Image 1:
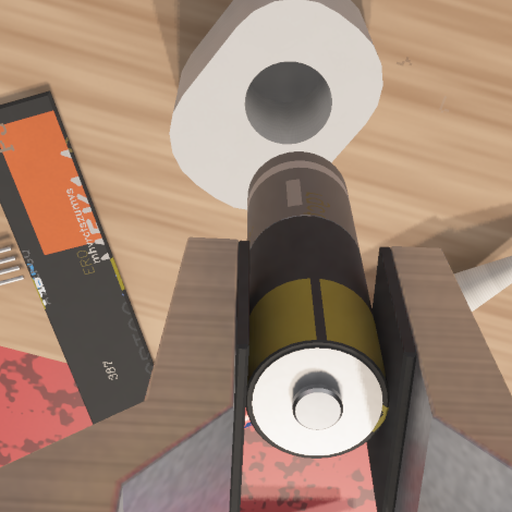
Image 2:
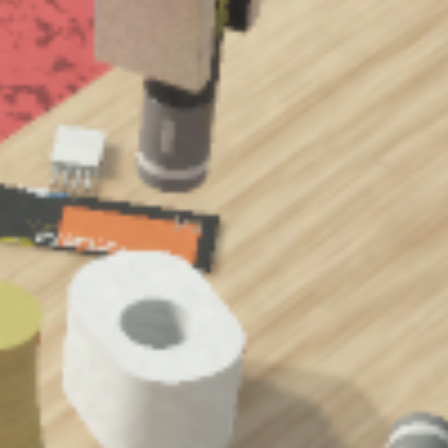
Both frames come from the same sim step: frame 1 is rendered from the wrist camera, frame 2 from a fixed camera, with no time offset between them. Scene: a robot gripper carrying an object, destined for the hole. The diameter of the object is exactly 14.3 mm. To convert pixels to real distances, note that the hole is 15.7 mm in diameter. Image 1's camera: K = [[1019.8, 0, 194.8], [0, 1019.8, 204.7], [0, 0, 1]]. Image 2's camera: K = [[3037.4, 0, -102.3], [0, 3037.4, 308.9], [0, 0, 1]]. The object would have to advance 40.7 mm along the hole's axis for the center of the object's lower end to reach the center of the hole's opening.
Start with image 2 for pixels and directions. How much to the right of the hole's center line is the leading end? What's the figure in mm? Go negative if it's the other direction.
0
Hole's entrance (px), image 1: (288,103)
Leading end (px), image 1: (297,196)
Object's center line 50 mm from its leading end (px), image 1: (317,403)
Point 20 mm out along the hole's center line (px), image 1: (292,143)
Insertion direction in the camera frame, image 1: [0.05, -0.41, 0.91]
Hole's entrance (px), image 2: (156,323)
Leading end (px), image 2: (172,172)
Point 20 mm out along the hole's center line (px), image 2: (164,250)
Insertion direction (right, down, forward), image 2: [-0.02, 0.74, 0.67]
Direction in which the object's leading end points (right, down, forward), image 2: [-0.02, 0.74, 0.67]
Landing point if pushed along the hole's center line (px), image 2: (155,322)
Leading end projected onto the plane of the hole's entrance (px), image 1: (288,104)

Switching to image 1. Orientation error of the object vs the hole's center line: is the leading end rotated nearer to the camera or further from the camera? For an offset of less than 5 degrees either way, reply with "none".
none
